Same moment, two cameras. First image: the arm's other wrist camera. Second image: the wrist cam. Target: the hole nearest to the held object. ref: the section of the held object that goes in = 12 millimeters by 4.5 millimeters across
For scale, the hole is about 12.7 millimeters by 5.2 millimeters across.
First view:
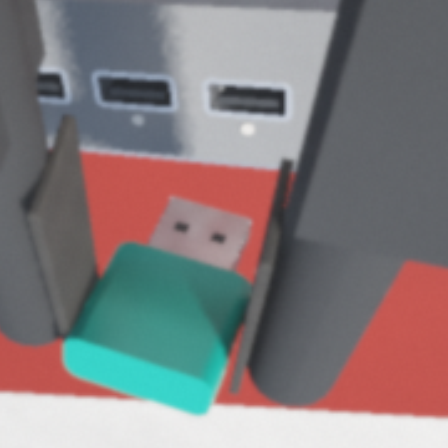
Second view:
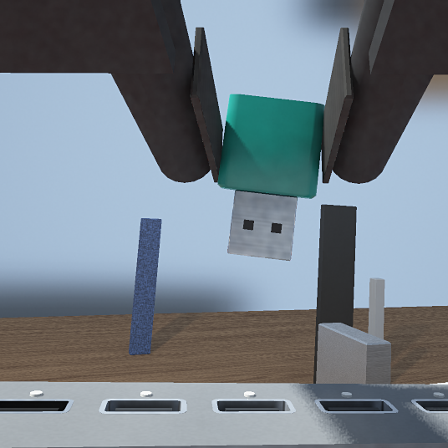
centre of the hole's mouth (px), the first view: [247, 99]
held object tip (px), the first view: [210, 218]
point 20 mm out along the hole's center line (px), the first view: [218, 177]
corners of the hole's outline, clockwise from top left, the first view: [207, 83], [286, 88], [286, 116], [209, 110]
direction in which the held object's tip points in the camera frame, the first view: [0.33, -0.69, 0.64]
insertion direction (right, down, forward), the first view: [0.28, -0.71, 0.65]
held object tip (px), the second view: [259, 256]
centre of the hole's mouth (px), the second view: [253, 406]
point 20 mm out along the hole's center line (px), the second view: [260, 289]
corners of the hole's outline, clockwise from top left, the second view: [216, 400], [285, 400], [291, 411], [218, 411]
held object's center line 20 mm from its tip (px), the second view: [271, 152]
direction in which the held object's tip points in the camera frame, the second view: [-0.12, 0.98, -0.15]
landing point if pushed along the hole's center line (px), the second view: [250, 400]
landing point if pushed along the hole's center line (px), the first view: [248, 115]
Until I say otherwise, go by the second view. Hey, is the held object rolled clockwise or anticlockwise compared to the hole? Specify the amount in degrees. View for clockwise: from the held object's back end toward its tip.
10 degrees clockwise
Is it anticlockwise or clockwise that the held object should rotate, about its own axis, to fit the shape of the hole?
anticlockwise
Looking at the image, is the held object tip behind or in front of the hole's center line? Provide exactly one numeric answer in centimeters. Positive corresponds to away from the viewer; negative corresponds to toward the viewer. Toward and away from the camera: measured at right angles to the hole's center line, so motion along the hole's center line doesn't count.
0.29
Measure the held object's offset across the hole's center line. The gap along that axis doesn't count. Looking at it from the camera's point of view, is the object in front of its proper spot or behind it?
behind
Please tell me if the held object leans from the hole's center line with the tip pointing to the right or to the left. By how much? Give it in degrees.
3 degrees left
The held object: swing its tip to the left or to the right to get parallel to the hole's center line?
right
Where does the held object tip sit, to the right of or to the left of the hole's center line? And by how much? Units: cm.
0.05 cm left
